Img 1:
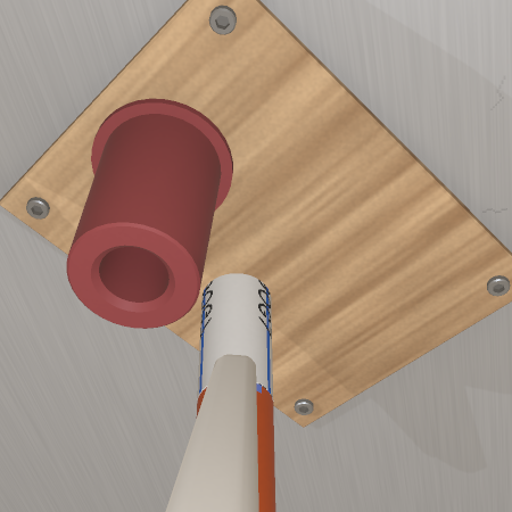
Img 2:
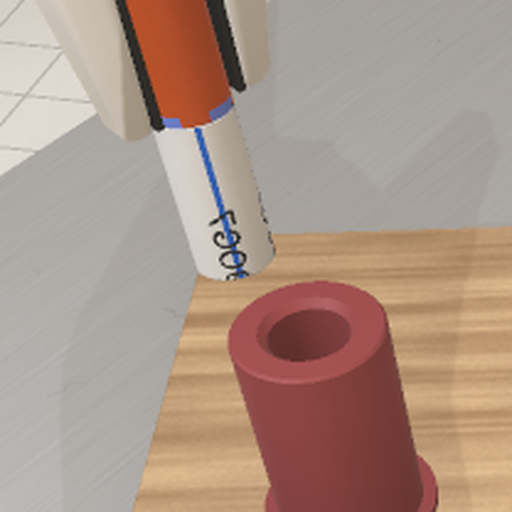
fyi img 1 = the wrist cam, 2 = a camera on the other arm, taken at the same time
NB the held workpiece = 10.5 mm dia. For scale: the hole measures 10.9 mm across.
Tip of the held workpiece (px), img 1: [236, 298]
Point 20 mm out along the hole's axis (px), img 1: [109, 371]
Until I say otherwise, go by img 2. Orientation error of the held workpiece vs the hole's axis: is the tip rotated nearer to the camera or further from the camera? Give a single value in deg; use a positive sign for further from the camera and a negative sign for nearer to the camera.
-5.3
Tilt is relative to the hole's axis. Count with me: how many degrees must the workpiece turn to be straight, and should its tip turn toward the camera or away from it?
5.3 degrees, away from the camera.
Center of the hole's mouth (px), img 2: [307, 328]
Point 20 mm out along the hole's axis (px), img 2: [272, 195]
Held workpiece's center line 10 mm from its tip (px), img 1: [236, 345]
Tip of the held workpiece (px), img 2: [236, 261]
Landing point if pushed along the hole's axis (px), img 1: [237, 289]
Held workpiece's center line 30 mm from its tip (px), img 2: [171, 41]
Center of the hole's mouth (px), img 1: [132, 279]
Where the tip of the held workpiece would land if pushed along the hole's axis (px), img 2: [240, 273]
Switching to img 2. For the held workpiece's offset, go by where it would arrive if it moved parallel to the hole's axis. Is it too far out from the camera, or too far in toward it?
Too far out from the camera, 14.8 mm.
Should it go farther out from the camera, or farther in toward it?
Farther in toward the camera, 14.8 mm.
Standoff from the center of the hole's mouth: 1.9 mm
